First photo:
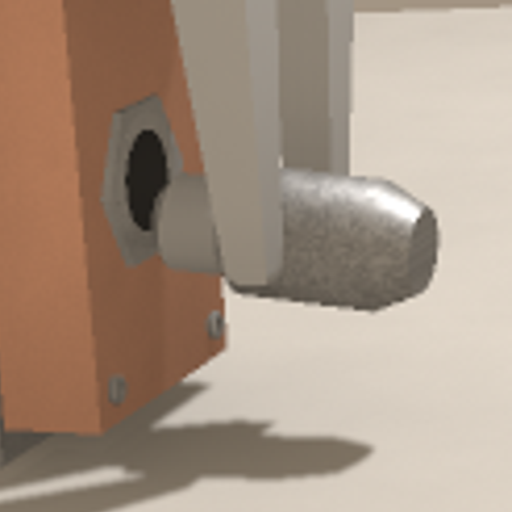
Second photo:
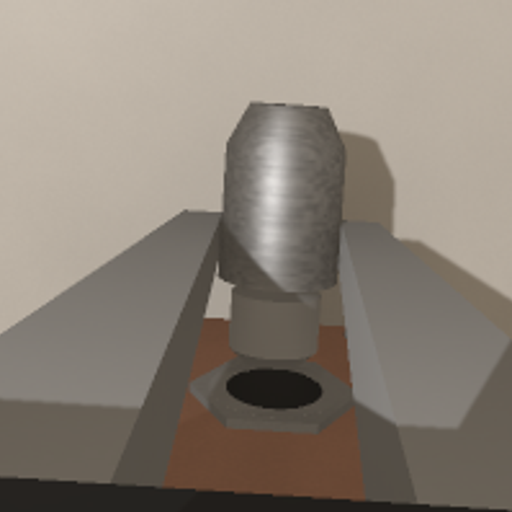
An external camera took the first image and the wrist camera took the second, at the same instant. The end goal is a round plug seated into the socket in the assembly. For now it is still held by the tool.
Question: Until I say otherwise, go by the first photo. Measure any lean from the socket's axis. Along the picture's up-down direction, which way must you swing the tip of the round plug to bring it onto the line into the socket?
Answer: Downward

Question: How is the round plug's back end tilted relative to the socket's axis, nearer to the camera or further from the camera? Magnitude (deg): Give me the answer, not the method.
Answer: further, 1.0 degrees

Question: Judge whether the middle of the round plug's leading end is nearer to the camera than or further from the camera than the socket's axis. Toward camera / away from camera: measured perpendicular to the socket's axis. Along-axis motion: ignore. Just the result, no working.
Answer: further
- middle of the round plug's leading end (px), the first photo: [165, 219]
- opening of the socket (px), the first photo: [147, 180]
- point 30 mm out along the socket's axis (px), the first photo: [323, 182]
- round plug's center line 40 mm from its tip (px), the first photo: [403, 248]
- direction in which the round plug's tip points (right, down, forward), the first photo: [-0.91, -0.09, 0.41]
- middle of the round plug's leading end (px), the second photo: [271, 359]
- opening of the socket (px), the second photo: [274, 388]
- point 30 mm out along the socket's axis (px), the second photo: [285, 209]
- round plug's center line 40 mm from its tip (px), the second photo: [287, 125]
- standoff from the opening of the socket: 2 mm
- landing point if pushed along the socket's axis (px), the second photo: [271, 372]
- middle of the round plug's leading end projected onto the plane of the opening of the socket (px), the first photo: [152, 219]
